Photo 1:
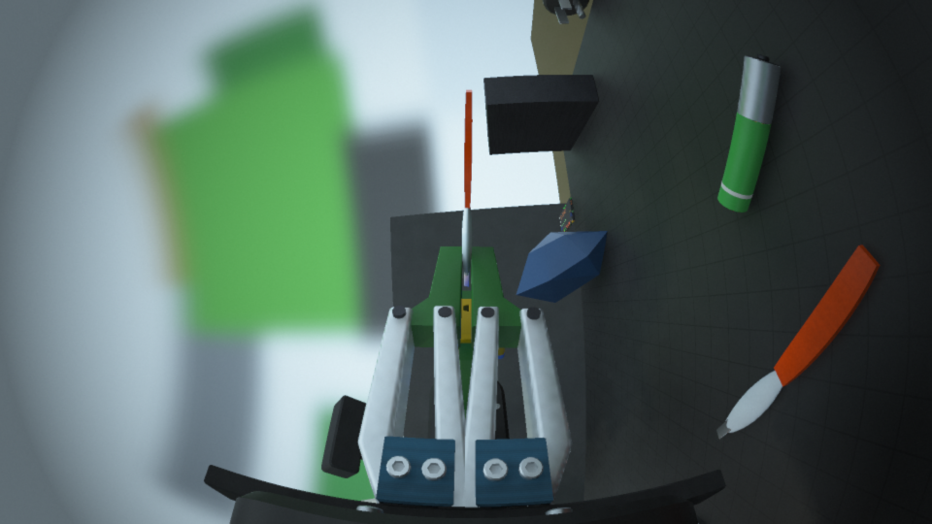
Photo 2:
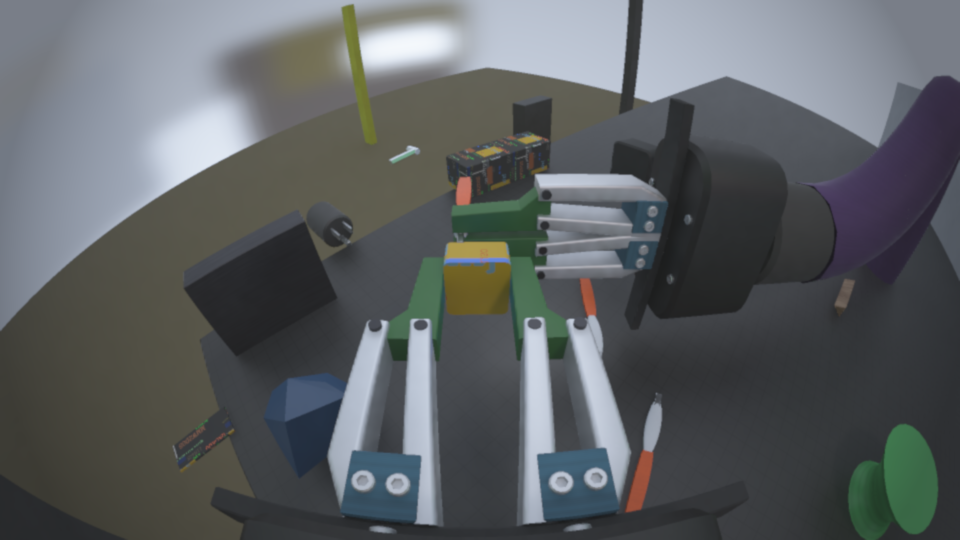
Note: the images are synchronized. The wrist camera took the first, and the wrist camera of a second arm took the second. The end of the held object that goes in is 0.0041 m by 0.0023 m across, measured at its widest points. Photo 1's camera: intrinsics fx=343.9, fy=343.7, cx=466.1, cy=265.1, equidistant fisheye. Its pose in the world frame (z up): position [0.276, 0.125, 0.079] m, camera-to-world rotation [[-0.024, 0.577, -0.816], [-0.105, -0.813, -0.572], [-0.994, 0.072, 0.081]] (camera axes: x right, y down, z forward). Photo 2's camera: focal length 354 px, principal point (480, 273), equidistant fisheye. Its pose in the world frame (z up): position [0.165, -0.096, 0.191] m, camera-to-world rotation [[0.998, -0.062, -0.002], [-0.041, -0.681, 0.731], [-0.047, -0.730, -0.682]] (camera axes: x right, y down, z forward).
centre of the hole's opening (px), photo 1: (466, 307)
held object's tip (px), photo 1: (466, 283)
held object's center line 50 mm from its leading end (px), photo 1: (467, 177)
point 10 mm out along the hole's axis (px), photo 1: (466, 291)
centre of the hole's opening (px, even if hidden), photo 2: (465, 258)
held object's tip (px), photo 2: (460, 243)
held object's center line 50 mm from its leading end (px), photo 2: (463, 198)
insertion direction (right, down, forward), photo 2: [0.01, 0.60, -0.80]
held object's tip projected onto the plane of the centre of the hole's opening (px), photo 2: (459, 259)
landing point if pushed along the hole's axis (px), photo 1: (466, 304)
